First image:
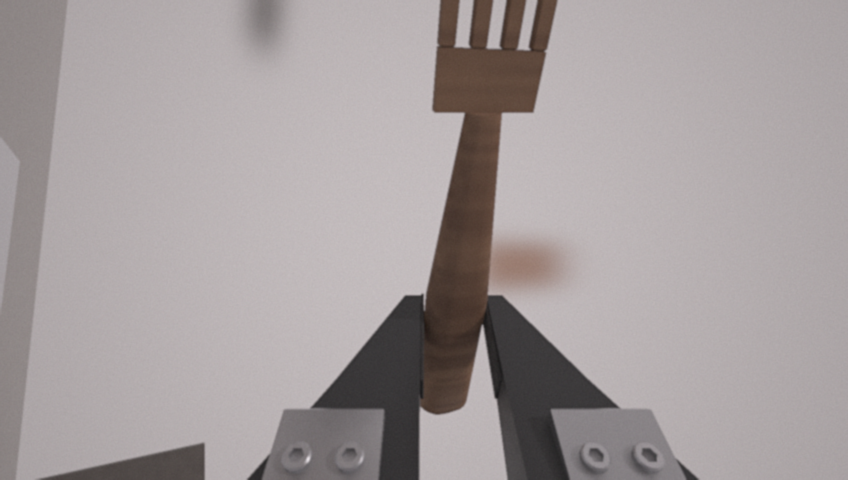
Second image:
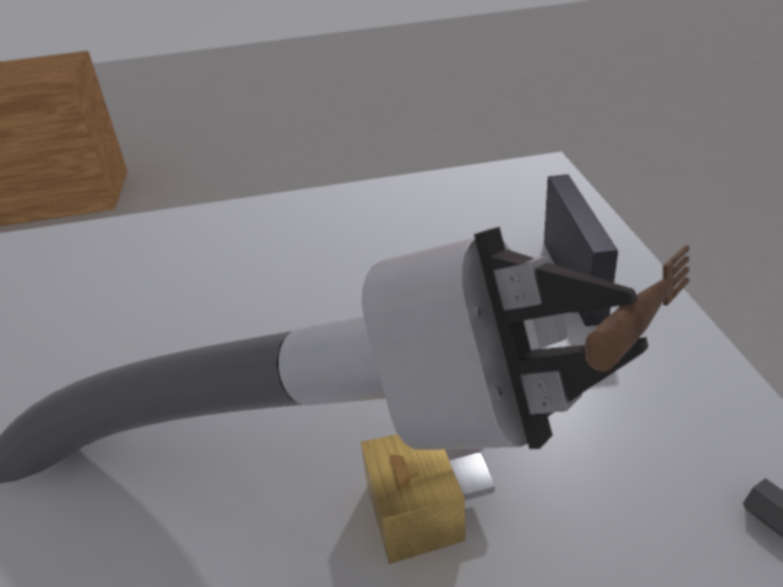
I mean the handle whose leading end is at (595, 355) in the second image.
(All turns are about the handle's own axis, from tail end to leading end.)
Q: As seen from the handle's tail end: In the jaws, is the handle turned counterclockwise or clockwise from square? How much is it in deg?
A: counterclockwise, 14°

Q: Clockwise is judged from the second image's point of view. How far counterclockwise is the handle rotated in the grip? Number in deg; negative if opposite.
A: -14

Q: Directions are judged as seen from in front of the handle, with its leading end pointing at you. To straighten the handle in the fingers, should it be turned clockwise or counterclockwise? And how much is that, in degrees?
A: counterclockwise, 14°

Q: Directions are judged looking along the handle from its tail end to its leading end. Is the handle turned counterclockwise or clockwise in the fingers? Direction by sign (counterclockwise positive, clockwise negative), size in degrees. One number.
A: 14

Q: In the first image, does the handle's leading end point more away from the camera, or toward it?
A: away
